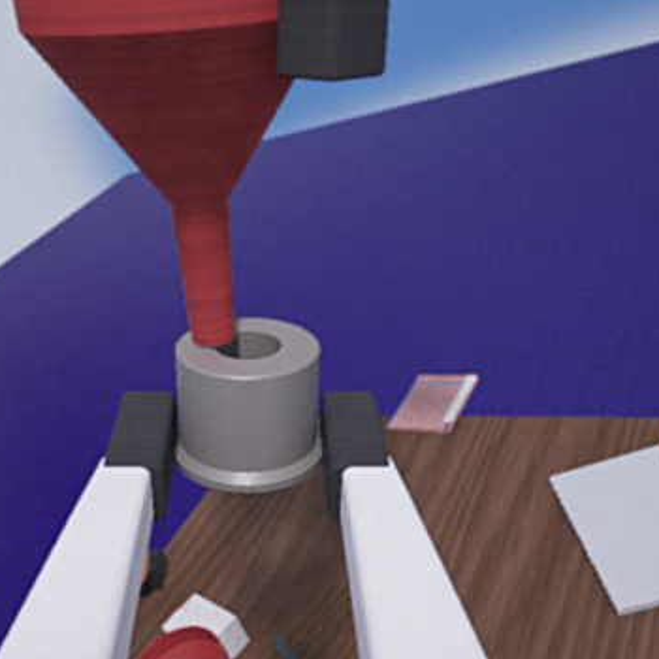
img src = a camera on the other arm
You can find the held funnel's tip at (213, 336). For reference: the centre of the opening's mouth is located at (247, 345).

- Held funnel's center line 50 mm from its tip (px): (182, 48)
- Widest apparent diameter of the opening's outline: 68 px
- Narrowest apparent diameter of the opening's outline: 28 px
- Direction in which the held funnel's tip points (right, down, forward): [0.07, 0.88, 0.47]
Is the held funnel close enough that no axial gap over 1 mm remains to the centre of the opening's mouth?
Yes
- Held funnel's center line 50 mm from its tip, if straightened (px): (204, 46)
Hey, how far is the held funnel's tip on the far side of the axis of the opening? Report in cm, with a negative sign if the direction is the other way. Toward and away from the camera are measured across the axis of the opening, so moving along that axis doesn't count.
+0.2
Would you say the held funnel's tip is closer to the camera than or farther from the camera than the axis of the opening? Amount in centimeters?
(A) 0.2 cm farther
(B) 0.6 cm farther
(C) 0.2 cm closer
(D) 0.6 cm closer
A
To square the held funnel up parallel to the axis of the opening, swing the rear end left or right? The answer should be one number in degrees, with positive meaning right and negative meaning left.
+4
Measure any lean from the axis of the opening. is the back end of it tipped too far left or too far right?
left
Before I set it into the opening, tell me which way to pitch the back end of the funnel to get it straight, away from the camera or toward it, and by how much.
Away from the camera by 2°
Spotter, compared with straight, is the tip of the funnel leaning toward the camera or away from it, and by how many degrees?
Away from the camera, 2°
